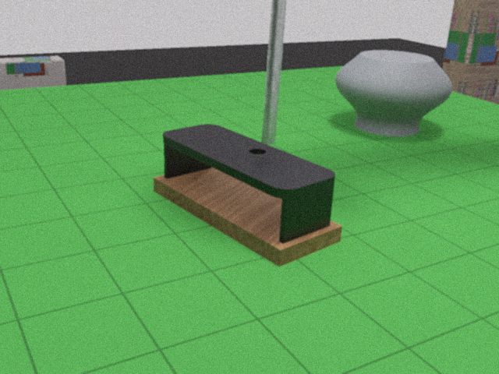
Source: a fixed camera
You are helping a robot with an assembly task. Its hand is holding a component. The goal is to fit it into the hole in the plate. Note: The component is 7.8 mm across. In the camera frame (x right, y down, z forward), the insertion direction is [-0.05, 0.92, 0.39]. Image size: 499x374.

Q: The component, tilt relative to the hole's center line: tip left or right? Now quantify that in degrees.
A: left, 1°
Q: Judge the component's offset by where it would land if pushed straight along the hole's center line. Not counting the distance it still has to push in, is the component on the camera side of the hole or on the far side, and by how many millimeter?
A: On the camera side, 4.3 mm.
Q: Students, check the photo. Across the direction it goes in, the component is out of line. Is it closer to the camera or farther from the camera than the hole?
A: Closer
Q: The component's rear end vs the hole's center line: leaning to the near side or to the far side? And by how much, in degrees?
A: far side, 5°
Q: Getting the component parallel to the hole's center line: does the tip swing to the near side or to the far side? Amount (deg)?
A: far side, 5°
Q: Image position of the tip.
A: x=268, y=142
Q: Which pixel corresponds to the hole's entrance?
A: x=257, y=151
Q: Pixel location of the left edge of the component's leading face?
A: x=261, y=142
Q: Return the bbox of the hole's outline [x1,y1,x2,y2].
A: [249, 148, 266, 154]
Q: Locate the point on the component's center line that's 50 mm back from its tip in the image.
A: x=275, y=52
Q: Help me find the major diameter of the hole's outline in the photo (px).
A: 17 px
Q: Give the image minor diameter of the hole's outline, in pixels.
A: 6 px
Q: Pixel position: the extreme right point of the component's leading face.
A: x=275, y=143
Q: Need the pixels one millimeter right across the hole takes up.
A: 1.7
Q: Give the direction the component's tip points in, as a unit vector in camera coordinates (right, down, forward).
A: [-0.07, 0.95, 0.31]
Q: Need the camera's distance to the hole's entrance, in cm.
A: 33.2 cm
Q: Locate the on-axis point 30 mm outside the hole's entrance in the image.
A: x=260, y=100
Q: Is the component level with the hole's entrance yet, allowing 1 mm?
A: no
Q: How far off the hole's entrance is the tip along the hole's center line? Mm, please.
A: 6.9 mm
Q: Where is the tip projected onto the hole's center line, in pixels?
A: x=258, y=140
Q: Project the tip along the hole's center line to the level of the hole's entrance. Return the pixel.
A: x=267, y=154
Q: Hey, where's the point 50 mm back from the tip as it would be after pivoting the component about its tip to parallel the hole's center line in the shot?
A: x=273, y=52
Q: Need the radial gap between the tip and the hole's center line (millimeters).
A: 7.2 mm
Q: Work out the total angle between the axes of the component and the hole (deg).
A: 5°
